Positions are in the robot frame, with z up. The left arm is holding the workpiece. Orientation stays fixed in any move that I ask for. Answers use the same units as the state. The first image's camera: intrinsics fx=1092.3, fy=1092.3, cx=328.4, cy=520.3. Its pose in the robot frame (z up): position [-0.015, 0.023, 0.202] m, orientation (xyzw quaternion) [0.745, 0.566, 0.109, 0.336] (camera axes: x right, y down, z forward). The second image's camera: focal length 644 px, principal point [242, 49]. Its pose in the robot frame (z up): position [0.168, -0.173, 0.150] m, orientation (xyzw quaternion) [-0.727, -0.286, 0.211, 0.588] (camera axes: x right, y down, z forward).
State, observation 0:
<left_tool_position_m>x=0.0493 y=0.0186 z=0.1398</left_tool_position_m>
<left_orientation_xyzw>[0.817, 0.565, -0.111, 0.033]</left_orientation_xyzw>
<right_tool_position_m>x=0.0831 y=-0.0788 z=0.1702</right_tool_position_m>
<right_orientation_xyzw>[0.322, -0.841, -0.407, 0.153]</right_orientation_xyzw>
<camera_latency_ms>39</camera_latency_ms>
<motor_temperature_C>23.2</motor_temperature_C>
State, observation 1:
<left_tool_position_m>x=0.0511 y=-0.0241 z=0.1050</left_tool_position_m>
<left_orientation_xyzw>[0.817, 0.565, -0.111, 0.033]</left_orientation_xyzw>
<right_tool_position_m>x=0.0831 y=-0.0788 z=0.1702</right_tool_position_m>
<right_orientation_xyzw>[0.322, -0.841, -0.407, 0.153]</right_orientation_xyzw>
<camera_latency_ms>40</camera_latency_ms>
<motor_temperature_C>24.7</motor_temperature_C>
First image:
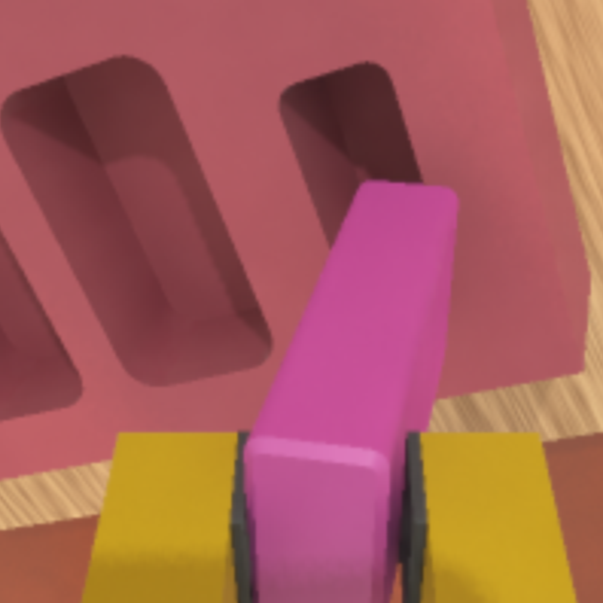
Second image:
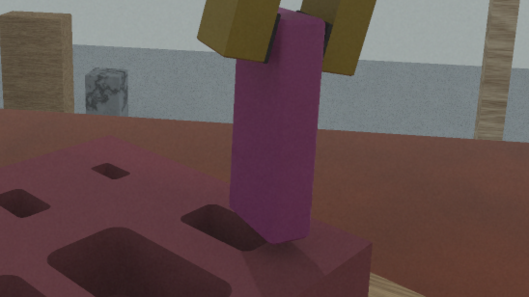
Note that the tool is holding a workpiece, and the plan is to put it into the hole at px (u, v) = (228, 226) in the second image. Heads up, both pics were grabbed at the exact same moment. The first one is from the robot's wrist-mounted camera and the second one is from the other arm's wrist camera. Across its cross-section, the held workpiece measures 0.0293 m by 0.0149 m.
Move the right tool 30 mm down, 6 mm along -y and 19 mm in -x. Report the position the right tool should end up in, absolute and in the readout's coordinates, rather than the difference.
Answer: x=0.0641 y=-0.0848 z=0.1402
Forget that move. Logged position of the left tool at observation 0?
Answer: x=0.0493 y=0.0186 z=0.1398
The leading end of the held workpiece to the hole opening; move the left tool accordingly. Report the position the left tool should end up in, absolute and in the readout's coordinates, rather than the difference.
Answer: x=0.0370 y=-0.0272 z=0.0997
